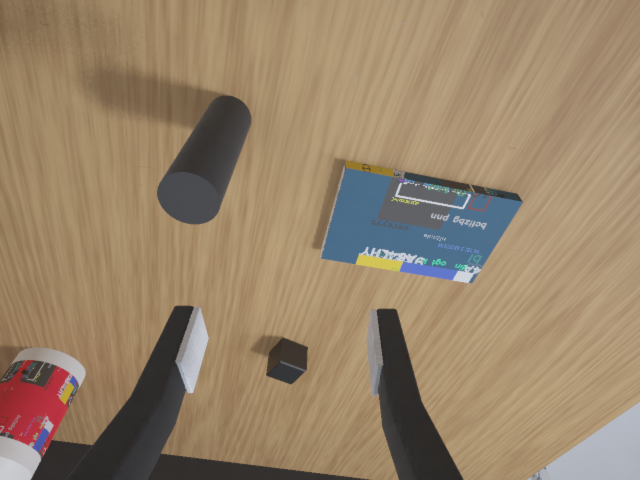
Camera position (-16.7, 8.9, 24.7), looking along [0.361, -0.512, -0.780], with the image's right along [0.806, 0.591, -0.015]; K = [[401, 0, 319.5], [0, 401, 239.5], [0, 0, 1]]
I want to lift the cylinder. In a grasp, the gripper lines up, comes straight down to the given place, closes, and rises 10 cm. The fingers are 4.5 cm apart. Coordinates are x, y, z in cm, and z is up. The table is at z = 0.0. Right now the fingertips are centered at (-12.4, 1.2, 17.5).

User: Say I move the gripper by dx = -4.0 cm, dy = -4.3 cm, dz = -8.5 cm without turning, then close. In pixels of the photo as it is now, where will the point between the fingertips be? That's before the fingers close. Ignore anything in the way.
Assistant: (177, 191)

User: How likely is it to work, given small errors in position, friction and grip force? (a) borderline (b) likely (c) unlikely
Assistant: b
